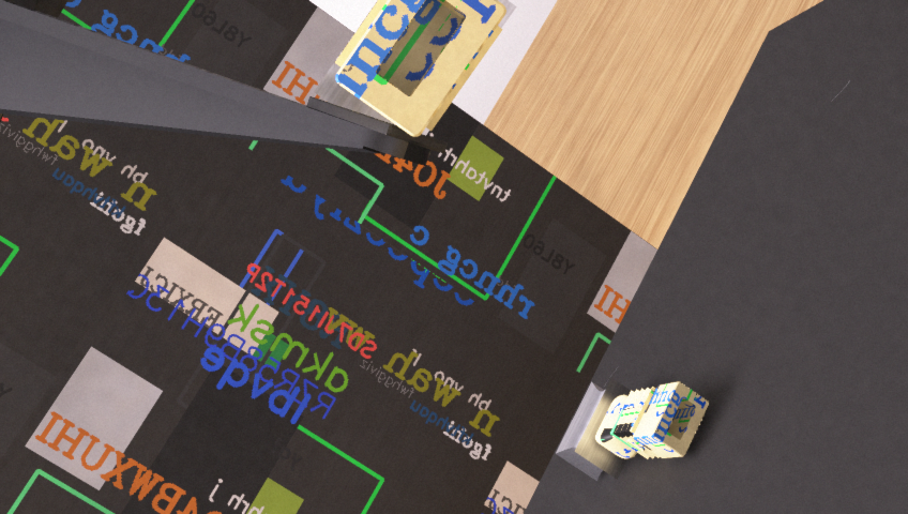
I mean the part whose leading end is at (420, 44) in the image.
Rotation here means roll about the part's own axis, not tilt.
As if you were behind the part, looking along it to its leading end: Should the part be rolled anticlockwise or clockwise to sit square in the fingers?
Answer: clockwise
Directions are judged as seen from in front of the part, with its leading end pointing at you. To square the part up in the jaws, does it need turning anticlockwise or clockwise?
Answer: anticlockwise
